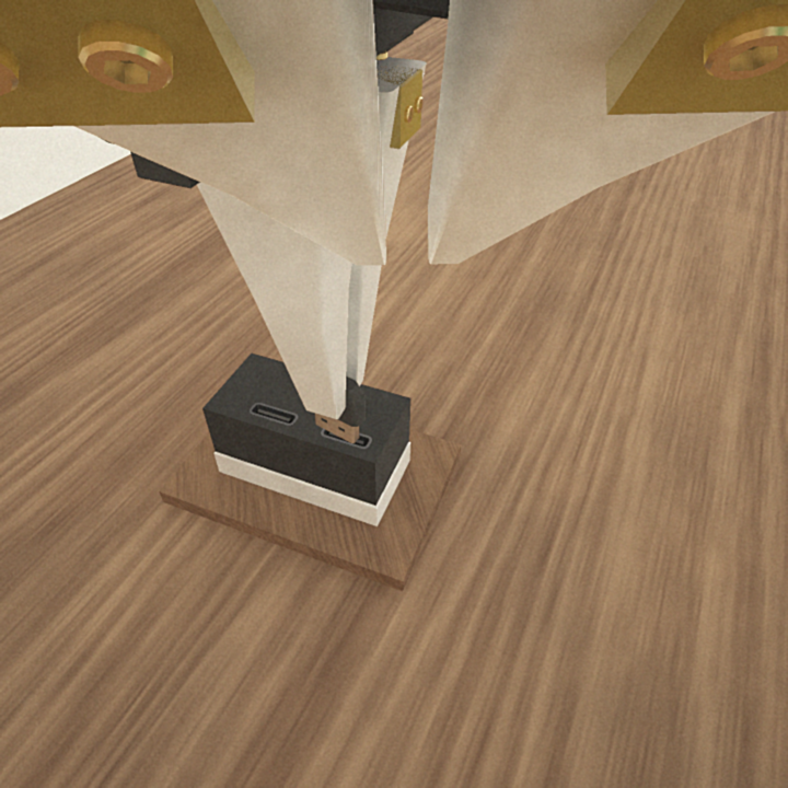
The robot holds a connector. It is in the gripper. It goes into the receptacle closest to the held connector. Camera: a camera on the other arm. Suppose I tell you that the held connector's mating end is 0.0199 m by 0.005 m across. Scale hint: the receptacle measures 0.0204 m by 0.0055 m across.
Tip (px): [337, 430]
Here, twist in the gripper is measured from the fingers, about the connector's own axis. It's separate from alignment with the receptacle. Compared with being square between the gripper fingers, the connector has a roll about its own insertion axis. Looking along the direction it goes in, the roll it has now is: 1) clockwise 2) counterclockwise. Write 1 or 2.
1
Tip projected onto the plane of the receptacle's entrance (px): [338, 447]
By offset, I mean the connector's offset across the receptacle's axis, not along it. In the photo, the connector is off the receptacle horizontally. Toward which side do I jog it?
The right side
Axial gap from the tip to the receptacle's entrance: 10.5 mm
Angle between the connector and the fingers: 1 degree
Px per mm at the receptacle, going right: 2.3
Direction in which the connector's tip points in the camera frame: [-0.02, 0.71, 0.70]
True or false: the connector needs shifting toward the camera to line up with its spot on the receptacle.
False
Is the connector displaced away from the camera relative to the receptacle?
No
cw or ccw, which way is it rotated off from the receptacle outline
cw
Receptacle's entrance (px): [346, 436]
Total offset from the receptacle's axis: 6.8 mm
